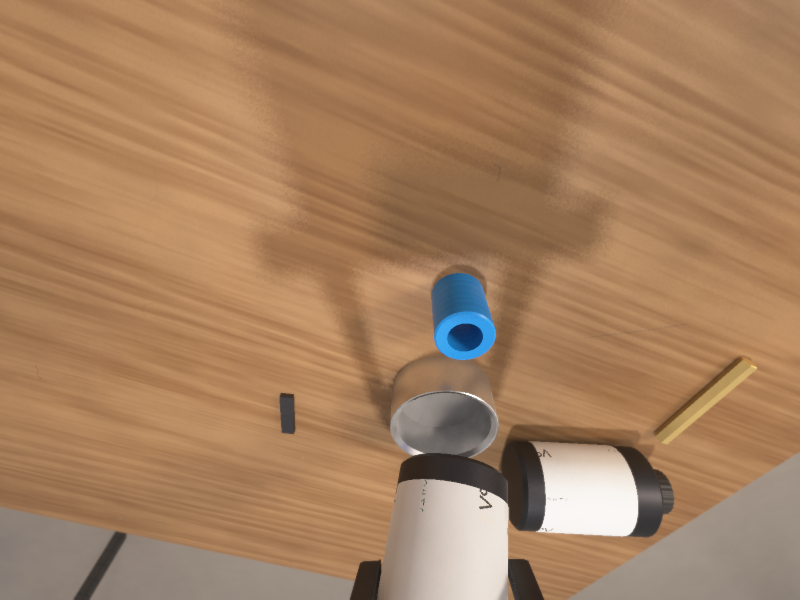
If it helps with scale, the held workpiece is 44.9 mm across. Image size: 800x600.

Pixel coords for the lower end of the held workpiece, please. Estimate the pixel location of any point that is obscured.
(453, 472)
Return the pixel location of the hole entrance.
(444, 429)
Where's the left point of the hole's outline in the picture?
(397, 432)
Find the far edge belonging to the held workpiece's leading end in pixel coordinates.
(456, 487)
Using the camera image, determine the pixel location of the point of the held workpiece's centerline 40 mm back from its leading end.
(442, 587)
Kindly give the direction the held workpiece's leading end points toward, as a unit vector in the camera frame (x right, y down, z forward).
[0.18, -0.75, 0.64]
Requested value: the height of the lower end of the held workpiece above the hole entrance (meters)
0.0256 m
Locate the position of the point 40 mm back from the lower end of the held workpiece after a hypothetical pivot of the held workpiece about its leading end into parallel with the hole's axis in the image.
(463, 581)
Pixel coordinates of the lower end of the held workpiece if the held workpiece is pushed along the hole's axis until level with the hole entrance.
(448, 423)
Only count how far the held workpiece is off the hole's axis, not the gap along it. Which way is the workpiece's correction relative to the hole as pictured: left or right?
Left
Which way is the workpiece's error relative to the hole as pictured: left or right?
Right
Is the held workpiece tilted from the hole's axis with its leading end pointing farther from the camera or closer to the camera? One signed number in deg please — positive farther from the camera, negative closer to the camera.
-15
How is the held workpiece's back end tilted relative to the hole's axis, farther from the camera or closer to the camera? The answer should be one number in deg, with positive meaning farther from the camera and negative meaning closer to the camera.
15
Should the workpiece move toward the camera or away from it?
away
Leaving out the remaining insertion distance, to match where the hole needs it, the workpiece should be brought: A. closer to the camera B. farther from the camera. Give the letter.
B
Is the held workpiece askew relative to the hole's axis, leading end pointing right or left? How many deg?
right, 11°
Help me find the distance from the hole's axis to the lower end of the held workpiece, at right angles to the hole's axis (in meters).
0.0052 m
